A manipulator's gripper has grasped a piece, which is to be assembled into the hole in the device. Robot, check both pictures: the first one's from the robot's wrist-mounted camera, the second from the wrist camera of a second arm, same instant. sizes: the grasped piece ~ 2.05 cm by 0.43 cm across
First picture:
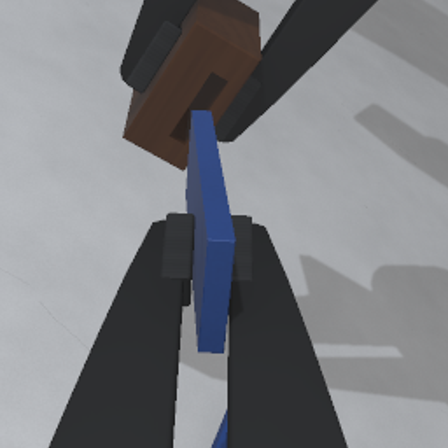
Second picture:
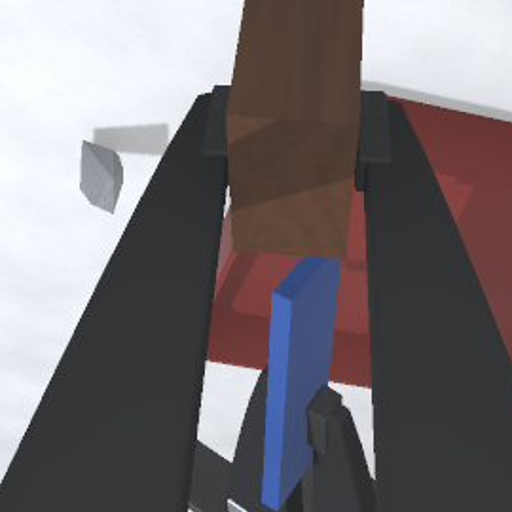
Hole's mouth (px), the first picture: [198, 109]
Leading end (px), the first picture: [198, 153]
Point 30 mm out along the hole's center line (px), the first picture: [193, 166]
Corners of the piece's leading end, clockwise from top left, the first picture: [191, 109], [211, 110], [204, 195], [185, 194]
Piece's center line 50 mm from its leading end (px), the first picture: [209, 243]
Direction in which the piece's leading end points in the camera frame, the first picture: [-0.01, -0.43, 0.90]
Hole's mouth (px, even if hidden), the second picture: [314, 168]
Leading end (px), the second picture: [308, 264]
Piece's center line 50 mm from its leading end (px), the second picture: [296, 420]
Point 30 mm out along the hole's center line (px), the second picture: [309, 265]
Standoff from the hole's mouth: 27 mm
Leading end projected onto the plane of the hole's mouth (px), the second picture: [313, 177]
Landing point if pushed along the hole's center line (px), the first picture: [201, 103]
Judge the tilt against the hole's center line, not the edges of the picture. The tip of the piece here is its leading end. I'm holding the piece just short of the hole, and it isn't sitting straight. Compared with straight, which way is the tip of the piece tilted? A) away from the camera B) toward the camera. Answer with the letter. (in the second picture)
A
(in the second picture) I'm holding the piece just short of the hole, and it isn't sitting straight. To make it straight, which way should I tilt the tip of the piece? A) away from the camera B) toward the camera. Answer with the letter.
B
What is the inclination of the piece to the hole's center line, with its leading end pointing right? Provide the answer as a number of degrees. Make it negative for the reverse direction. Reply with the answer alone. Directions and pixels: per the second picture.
1.2
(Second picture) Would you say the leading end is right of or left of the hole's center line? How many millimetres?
0 mm
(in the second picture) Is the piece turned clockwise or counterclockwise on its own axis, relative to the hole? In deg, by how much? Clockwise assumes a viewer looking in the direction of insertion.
Counterclockwise, 27.1°
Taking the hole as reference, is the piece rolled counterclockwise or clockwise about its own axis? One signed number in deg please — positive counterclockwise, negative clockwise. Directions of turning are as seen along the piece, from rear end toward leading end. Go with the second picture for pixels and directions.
27.1
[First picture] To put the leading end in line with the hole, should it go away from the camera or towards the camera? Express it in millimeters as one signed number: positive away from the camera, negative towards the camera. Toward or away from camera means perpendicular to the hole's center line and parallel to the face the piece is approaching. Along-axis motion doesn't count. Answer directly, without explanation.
2
